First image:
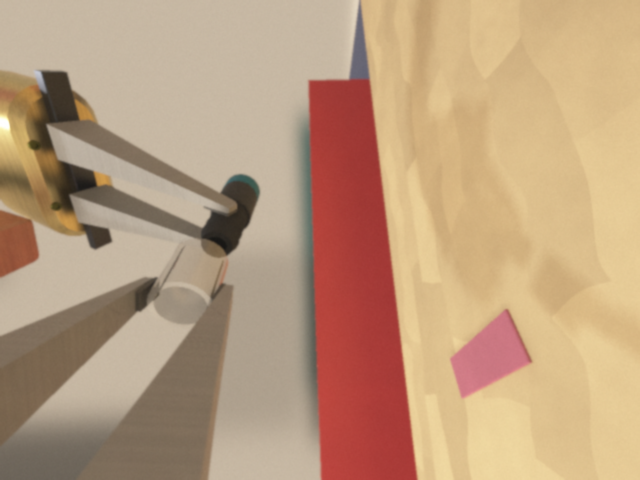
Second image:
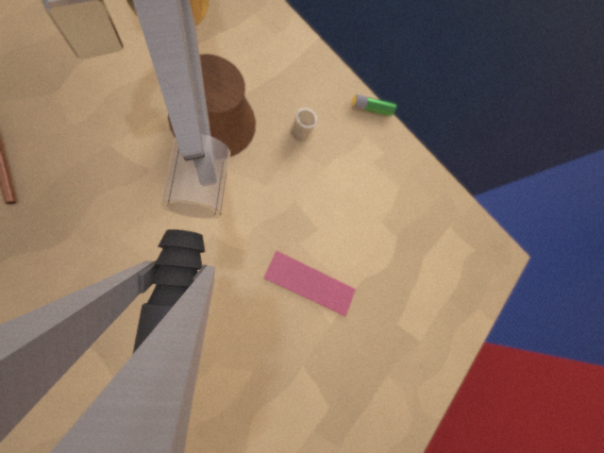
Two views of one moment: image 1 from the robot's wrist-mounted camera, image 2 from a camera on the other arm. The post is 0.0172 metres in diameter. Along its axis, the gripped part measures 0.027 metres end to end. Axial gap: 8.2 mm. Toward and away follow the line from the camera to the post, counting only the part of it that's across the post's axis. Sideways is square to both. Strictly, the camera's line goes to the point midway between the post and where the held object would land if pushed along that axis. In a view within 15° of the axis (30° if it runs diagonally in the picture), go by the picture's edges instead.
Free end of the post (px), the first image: (216, 245)
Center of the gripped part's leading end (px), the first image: (201, 260)
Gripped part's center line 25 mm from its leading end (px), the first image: (182, 302)
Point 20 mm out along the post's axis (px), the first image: (202, 274)
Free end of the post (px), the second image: (184, 233)
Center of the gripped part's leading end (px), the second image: (192, 210)
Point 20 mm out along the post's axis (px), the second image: (192, 184)
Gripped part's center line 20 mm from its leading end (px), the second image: (200, 163)
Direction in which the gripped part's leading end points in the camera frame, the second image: [-0.07, 0.96, -0.25]
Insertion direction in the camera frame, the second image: [-0.08, 0.97, -0.21]
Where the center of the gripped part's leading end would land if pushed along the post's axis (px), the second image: (188, 231)
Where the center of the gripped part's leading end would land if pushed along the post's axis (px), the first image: (207, 249)

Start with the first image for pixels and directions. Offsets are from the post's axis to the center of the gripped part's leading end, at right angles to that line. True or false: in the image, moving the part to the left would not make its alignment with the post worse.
False

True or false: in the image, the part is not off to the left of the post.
False

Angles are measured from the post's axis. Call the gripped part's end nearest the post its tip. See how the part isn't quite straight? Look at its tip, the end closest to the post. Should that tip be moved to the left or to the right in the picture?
Right

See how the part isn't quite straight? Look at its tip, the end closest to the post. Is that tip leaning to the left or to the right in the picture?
Left

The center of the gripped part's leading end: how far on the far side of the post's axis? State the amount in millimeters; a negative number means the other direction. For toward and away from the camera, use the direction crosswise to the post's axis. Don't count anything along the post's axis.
+4.0

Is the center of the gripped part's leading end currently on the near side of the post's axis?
No

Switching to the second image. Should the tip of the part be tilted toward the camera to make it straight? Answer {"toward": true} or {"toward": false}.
{"toward": false}

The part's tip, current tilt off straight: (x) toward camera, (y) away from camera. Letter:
x

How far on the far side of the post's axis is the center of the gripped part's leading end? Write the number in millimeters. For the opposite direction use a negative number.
-4.7

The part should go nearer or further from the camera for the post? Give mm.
Further, 4.7 mm.
